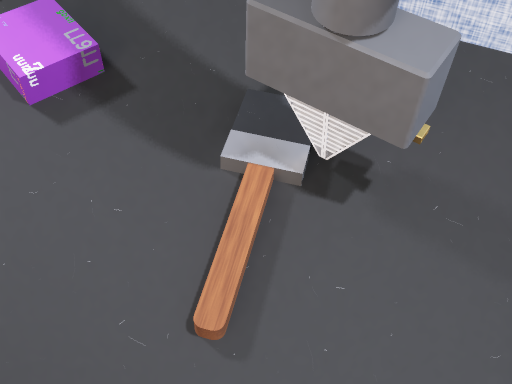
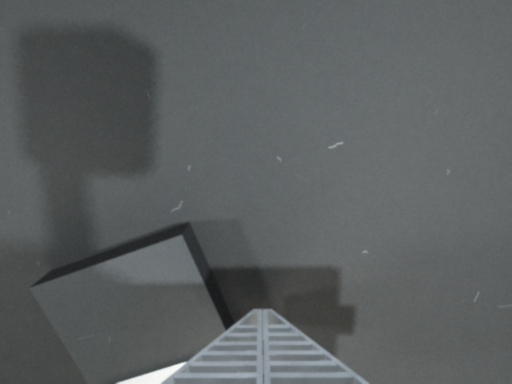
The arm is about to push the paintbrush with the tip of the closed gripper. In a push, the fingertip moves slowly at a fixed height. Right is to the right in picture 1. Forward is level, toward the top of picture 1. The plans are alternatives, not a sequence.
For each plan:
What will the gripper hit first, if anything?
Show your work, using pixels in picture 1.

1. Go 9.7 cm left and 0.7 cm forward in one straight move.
Path of the gripper's tip: (327, 152) to (186, 142)
Height above the table: 0.8 cm to 0.8 cm
After 0.4 cm, a finger hits the paintbrush at (309, 149).
Answer: The paintbrush

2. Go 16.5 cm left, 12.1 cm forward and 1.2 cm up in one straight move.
Path of the gripper's tip: (327, 152) to (111, 25)
Height above the table: 0.8 cm to 2.0 cm
After 0.4 cm, a finger hits the paintbrush at (310, 146).
Answer: The paintbrush
